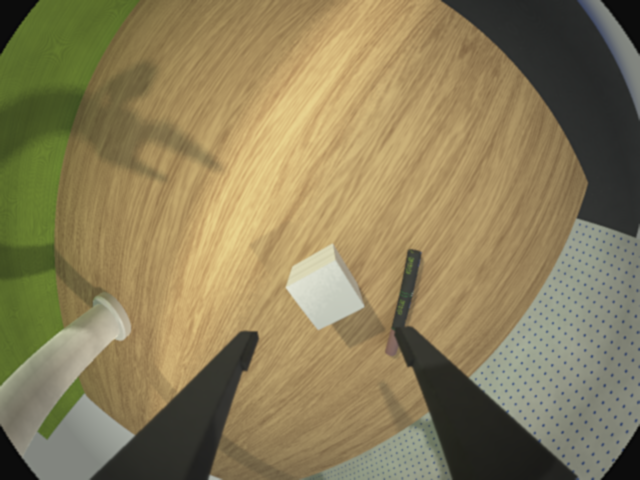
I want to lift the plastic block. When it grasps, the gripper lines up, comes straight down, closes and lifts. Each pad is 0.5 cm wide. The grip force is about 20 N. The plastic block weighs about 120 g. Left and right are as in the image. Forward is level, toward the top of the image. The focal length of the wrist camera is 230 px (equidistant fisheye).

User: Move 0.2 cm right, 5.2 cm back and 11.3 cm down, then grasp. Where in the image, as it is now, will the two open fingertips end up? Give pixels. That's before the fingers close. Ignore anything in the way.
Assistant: (294, 305) and (357, 303)

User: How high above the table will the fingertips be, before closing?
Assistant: 3.3 cm

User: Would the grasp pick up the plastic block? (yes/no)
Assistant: no

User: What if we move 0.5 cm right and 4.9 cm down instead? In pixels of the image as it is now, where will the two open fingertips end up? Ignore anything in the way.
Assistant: (284, 288) and (380, 285)

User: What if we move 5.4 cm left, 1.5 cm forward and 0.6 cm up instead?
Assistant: (152, 301) and (270, 311)

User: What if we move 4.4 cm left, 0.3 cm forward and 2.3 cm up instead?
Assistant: (155, 345) and (293, 363)

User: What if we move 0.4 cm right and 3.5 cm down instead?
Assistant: (279, 298) and (385, 295)

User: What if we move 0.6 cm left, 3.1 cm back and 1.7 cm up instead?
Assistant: (249, 400) and (379, 400)

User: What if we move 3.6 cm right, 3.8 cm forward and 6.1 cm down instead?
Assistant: (333, 226) and (424, 224)

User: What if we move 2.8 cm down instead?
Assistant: (270, 304) and (381, 301)

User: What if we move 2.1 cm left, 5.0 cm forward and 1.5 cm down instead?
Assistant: (214, 223) and (350, 217)
